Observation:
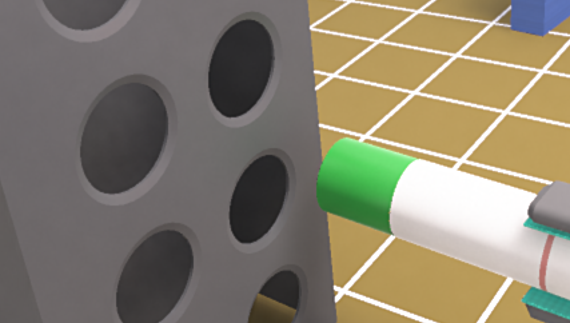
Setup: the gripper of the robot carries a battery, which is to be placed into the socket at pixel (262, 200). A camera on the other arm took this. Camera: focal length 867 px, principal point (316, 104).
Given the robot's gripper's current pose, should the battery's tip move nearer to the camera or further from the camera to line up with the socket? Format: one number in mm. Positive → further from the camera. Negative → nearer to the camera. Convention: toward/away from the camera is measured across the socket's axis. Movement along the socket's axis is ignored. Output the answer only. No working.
-14.0
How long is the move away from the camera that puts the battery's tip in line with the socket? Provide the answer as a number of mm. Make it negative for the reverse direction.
-14.0
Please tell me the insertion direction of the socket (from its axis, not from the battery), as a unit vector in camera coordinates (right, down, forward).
[-0.80, -0.22, 0.55]
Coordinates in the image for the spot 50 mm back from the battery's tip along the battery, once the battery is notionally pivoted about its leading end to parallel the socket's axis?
(535, 238)
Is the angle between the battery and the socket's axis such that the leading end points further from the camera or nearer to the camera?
Nearer
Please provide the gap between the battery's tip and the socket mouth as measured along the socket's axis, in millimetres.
7.9 mm
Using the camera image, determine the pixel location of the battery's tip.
(336, 174)
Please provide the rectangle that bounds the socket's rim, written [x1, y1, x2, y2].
[231, 155, 291, 245]
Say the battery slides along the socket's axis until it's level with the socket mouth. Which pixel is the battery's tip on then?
(309, 165)
